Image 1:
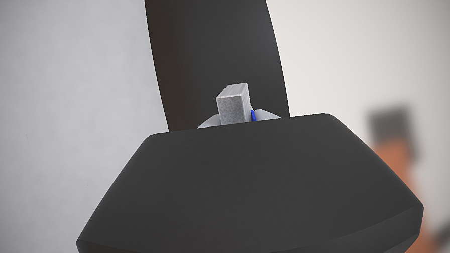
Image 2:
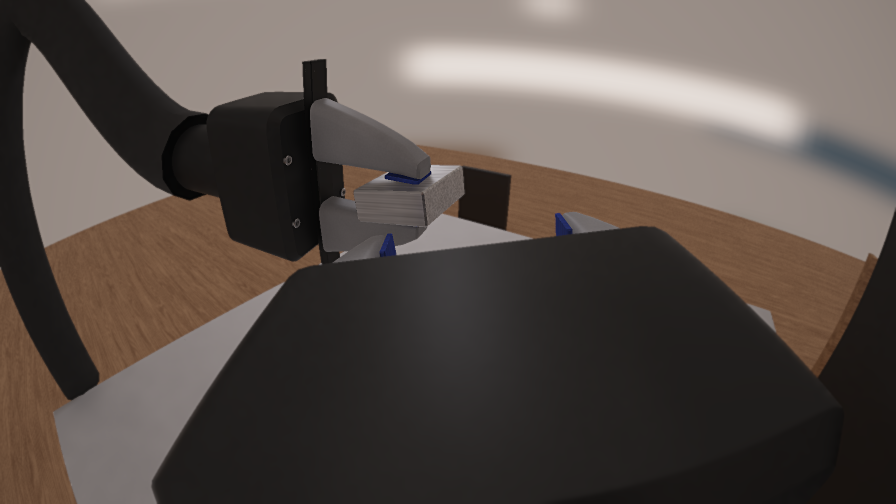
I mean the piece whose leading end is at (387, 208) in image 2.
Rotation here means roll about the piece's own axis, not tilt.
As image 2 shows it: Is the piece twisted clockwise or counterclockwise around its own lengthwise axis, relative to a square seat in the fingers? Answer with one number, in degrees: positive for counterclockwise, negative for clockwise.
10
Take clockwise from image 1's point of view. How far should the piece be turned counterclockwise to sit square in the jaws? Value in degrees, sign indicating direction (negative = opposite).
10
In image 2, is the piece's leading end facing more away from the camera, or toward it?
Toward
